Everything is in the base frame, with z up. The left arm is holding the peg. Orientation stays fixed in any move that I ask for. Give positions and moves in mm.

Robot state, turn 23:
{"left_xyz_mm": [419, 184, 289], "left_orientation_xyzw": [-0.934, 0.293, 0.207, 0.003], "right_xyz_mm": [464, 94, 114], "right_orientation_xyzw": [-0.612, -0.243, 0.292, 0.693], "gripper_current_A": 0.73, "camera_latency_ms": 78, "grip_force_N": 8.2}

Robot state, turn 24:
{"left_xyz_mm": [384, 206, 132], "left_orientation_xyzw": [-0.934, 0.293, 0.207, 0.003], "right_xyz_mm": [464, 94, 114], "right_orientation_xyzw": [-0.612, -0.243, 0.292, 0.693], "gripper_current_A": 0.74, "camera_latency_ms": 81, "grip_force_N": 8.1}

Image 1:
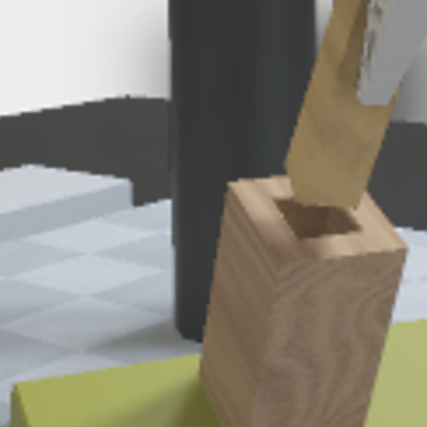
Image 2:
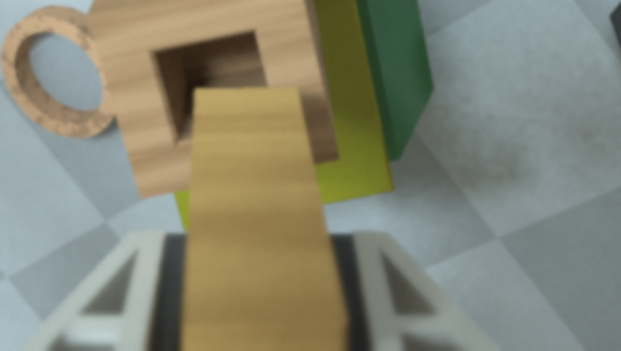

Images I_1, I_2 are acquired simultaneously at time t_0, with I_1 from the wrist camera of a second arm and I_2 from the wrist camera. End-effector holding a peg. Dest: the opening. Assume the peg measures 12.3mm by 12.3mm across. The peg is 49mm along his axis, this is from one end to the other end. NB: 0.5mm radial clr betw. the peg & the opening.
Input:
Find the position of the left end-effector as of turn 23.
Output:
[419, 184, 289]
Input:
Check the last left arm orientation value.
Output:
[-0.934, 0.293, 0.207, 0.003]
